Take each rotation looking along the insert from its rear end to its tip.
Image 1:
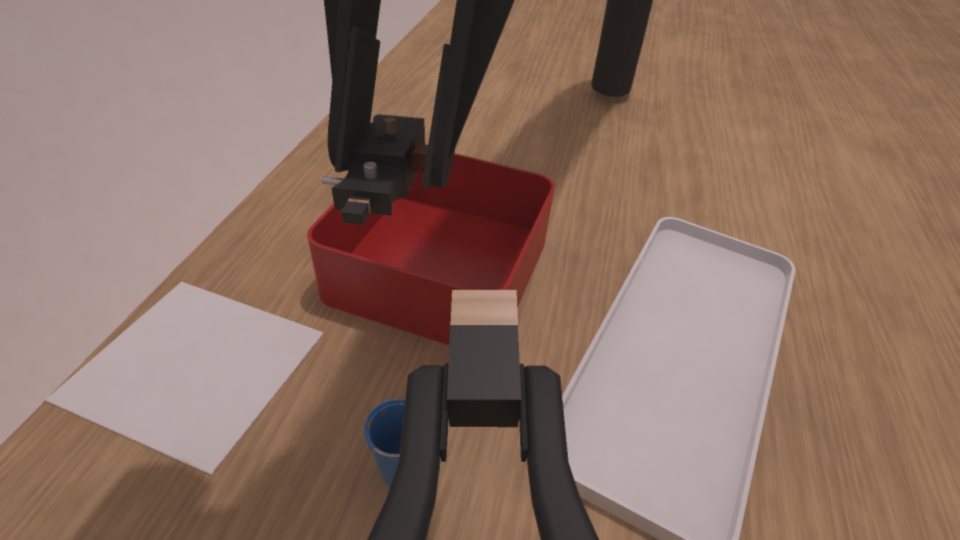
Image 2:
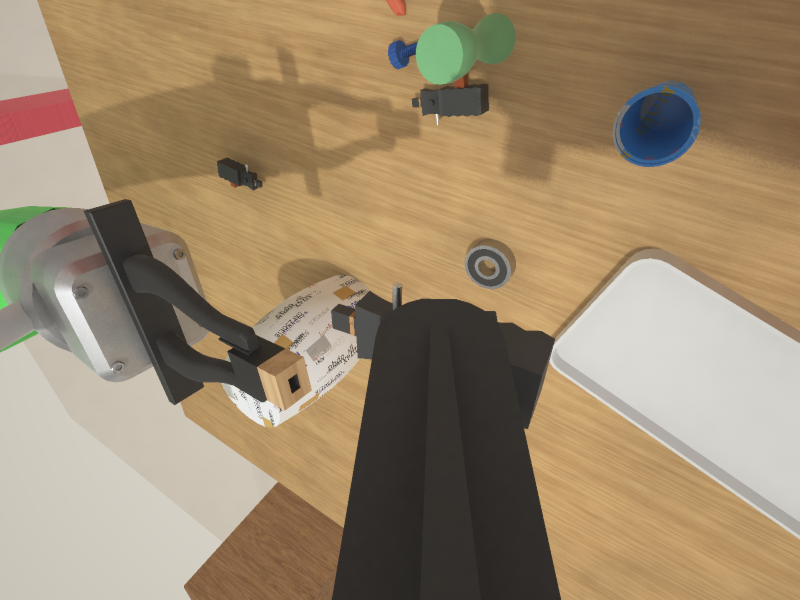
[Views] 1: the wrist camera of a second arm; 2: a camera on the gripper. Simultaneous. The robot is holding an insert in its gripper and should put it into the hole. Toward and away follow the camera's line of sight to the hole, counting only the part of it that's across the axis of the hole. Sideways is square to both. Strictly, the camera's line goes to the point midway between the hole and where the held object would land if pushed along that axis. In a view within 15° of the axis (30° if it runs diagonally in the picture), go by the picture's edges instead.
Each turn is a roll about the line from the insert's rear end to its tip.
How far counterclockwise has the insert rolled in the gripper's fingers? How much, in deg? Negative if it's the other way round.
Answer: -6

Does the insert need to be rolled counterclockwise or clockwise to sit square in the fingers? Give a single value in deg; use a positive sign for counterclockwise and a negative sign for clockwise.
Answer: +6
